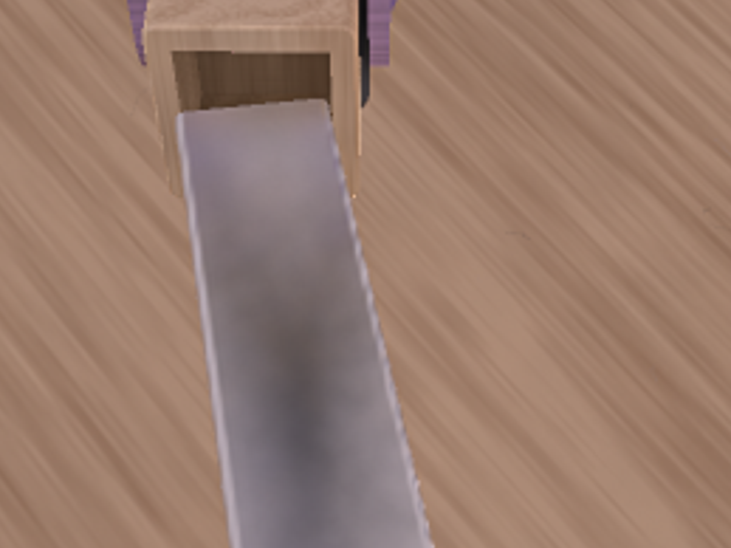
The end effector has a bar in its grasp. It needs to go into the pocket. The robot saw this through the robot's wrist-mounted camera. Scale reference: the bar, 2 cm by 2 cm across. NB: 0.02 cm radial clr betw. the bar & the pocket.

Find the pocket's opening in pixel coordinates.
x=257, y=119
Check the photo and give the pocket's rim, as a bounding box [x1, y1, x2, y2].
[170, 51, 334, 180]
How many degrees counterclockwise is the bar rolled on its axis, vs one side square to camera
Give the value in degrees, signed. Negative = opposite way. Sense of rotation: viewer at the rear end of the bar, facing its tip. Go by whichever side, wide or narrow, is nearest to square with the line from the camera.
-4
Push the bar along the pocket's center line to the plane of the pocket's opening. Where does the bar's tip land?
x=259, y=139
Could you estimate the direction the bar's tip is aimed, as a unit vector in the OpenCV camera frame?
[-0.18, -0.82, 0.55]
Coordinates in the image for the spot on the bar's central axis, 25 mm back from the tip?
x=281, y=299
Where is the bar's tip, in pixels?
x=257, y=169
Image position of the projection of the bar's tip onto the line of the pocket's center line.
x=255, y=149
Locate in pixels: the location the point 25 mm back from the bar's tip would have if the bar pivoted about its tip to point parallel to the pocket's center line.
x=248, y=301
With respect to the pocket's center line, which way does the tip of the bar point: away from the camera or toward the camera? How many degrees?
Away, 2 degrees
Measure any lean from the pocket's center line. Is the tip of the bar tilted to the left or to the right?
The tip is tilted to the left.
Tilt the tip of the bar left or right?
Right
